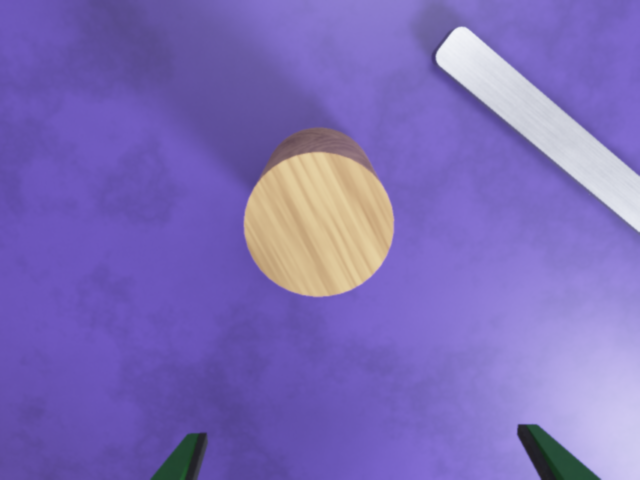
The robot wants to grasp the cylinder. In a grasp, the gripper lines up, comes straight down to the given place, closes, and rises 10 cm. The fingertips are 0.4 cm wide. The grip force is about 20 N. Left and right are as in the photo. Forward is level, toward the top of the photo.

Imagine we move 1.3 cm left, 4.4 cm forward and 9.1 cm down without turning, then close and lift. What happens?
It's held firmly, and lifts cleanly.

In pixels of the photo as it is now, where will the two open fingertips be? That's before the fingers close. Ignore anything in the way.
(211, 221) and (427, 214)
